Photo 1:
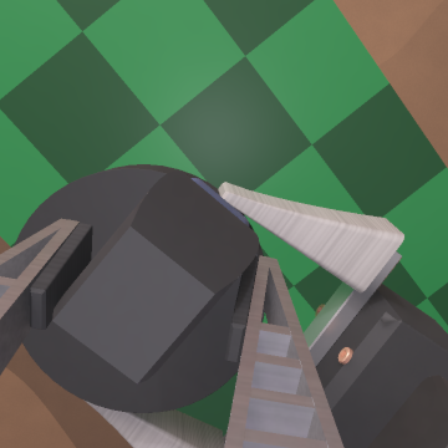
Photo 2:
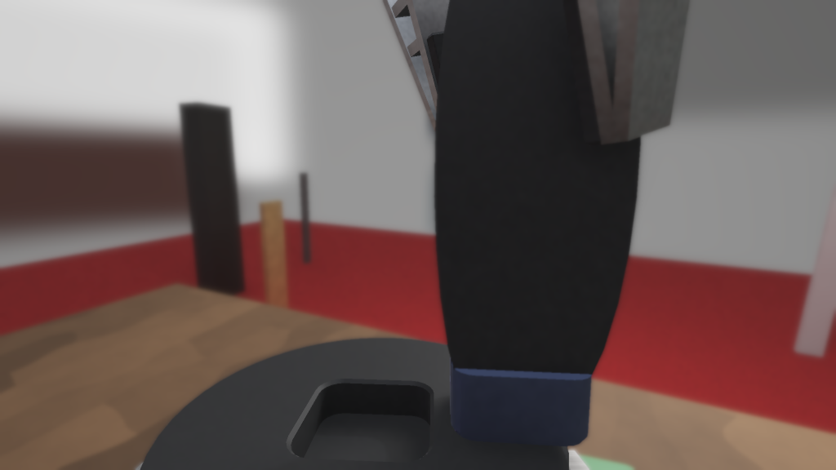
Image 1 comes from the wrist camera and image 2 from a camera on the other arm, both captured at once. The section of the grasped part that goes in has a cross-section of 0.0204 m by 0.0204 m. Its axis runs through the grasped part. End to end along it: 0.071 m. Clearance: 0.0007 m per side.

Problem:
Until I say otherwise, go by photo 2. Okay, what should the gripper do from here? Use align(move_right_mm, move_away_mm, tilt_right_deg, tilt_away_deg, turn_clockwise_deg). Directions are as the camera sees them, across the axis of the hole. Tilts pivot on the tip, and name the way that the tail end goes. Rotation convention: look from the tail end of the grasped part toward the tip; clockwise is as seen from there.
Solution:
align(-24.5, 0.2, 0, -1, -2)

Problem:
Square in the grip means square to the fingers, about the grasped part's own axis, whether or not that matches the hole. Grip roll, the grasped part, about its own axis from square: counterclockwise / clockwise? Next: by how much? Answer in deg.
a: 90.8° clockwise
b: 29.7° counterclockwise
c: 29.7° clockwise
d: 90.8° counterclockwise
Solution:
c

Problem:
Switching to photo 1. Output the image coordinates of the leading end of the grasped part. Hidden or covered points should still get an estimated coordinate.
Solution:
[198, 229]

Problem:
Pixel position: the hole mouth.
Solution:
[141, 297]

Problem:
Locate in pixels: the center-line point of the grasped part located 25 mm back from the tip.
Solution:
[183, 247]

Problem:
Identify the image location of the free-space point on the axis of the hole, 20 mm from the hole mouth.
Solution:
[122, 321]

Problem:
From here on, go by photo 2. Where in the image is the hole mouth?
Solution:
[368, 412]

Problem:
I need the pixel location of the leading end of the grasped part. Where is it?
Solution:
[510, 406]

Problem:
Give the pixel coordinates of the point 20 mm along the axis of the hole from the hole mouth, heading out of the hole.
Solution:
[367, 302]

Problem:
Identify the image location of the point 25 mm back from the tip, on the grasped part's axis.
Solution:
[515, 261]

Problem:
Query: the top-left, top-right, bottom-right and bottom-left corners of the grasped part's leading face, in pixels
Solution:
[452, 375], [552, 380], [590, 447], [454, 439]

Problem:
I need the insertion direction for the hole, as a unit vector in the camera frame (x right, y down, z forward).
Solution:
[-0.01, 0.99, 0.12]

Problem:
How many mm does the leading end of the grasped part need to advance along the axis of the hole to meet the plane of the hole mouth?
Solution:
2.6 mm

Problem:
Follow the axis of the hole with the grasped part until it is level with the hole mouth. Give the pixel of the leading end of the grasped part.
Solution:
[509, 420]

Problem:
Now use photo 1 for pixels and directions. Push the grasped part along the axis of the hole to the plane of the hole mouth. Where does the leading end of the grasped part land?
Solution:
[199, 227]

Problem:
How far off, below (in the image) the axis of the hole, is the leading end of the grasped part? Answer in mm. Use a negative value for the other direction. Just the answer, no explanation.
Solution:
-18.5
